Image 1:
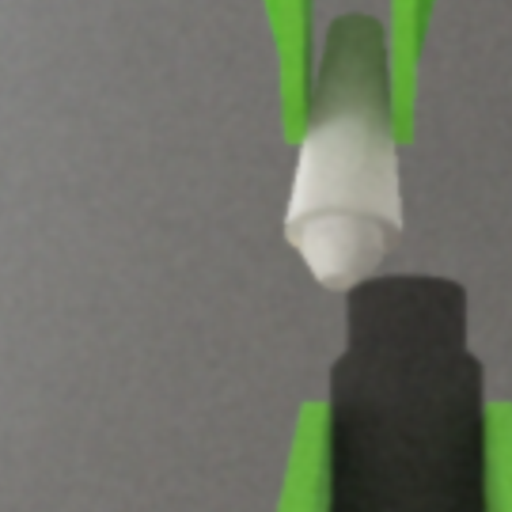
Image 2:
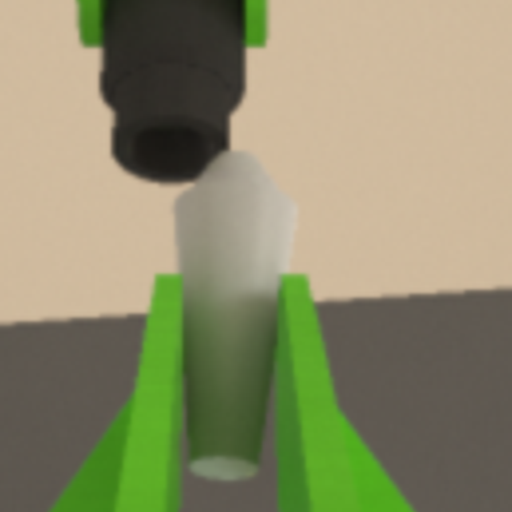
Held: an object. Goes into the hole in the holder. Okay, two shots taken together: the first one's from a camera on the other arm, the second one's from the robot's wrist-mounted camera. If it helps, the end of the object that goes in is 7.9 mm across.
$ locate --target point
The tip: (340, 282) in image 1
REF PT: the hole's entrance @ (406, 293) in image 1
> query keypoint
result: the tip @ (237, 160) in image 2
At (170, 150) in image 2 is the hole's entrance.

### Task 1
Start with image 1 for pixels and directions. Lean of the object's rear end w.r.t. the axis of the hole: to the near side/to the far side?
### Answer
Far side
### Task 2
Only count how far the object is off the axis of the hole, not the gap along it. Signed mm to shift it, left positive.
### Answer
-6.4 mm
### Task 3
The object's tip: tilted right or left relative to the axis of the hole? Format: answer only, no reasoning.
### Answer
Left
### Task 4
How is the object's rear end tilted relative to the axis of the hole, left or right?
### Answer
Right
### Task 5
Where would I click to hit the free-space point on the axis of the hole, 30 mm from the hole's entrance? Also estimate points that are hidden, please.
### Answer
(405, 17)
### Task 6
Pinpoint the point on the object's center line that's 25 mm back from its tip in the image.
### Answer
(354, 65)
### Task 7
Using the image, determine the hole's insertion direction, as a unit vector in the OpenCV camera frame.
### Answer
[0.00, 0.92, -0.40]
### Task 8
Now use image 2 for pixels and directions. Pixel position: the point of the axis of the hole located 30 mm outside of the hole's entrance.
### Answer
(162, 443)
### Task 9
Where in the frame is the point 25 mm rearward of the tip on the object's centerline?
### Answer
(226, 415)
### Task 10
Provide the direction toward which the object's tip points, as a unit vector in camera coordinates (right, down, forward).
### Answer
[0.05, -0.83, 0.56]
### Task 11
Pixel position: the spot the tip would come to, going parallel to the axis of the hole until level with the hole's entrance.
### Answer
(237, 150)
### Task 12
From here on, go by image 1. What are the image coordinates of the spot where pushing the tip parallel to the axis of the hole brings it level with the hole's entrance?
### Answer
(340, 292)
